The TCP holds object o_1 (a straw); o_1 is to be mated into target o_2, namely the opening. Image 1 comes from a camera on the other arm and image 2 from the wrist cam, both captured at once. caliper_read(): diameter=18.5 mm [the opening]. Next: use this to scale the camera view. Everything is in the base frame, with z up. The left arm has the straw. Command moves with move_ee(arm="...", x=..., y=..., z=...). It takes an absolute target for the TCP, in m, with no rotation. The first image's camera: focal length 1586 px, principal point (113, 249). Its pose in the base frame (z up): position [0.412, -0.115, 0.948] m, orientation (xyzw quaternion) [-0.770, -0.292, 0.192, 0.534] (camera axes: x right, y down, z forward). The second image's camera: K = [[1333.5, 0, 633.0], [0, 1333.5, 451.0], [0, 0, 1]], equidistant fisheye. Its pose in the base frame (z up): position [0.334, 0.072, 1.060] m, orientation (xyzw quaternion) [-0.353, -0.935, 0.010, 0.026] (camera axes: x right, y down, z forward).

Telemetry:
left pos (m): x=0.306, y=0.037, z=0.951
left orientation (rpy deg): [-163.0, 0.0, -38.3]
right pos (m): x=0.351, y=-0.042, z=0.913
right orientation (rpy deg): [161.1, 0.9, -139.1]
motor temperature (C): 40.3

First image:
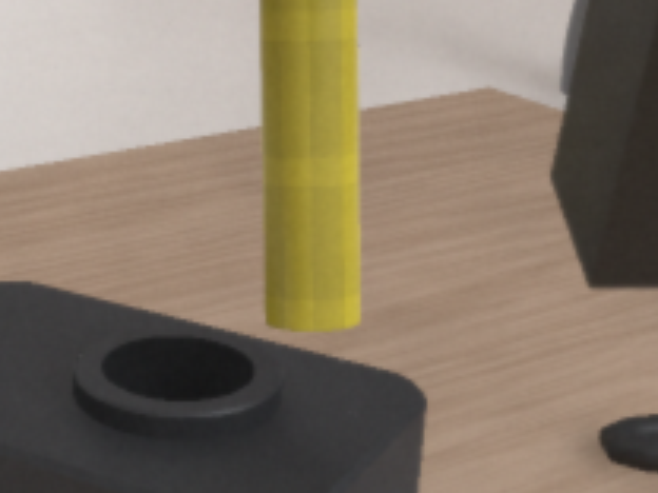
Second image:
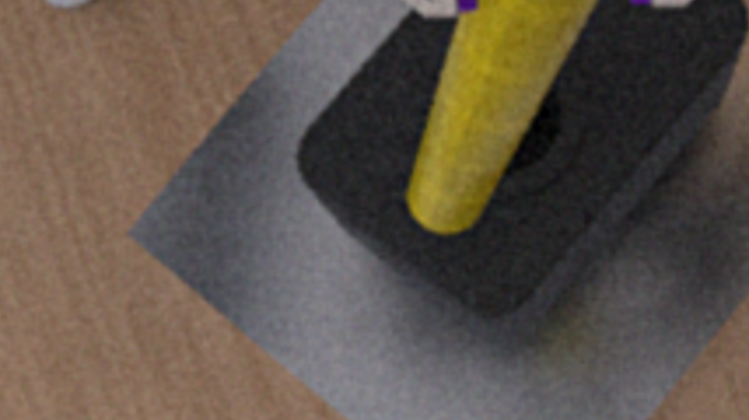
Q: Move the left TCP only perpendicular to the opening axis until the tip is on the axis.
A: move_ee(arm="left", x=0.291, y=0.031, z=0.951)
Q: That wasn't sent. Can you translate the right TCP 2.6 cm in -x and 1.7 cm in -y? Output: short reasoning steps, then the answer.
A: Now at x=0.351, y=-0.042, z=0.913
Move by x=-0.026, y=-0.017, z=0.000
x: 0.351 - 0.026 = 0.325
y: -0.042 - 0.017 = -0.059
z: 0.913 + 0.000 = 0.913
Final answer: move_ee(arm="right", x=0.325, y=-0.059, z=0.913)
